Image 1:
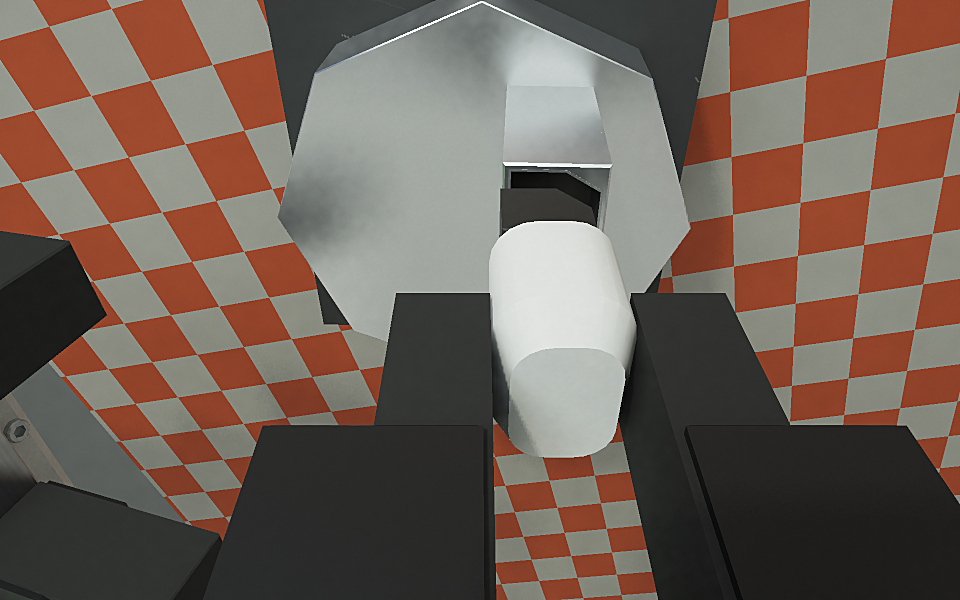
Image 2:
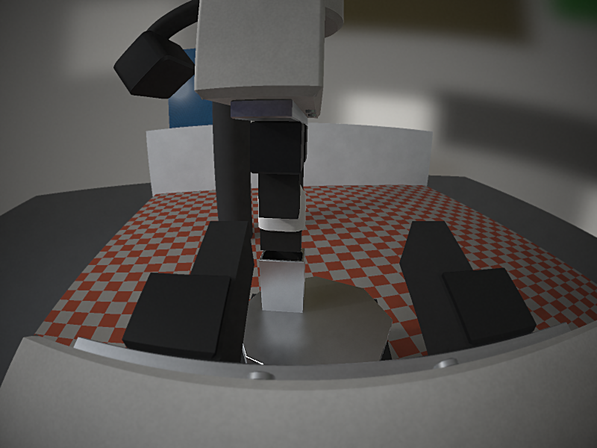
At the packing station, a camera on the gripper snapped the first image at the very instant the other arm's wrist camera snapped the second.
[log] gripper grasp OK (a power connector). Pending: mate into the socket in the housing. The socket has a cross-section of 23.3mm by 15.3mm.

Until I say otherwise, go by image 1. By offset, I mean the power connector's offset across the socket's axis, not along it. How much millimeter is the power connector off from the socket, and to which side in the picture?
2 mm to the left
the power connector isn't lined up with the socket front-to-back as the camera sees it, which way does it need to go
back, away from the camera
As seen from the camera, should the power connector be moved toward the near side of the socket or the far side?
far
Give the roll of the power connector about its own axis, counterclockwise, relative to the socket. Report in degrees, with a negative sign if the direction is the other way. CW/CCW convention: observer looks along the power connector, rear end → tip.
0
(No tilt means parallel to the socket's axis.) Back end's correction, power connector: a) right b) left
b
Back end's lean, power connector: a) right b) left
a
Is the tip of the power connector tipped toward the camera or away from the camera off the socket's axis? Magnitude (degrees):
toward, 1°
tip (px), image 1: (542, 248)
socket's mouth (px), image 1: (552, 232)
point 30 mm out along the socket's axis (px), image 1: (559, 343)
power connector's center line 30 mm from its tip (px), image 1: (559, 372)
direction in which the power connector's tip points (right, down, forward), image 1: [0.00, -0.61, 0.79]
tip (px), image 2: (281, 246)
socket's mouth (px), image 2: (283, 253)
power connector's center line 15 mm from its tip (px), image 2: (282, 221)
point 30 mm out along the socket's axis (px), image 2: (282, 206)
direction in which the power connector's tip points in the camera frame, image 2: [-0.03, 0.94, 0.33]
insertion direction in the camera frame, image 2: [-0.01, 0.93, 0.37]
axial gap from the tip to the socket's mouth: 6 mm
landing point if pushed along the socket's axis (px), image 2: (282, 255)
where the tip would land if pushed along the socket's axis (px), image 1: (541, 229)
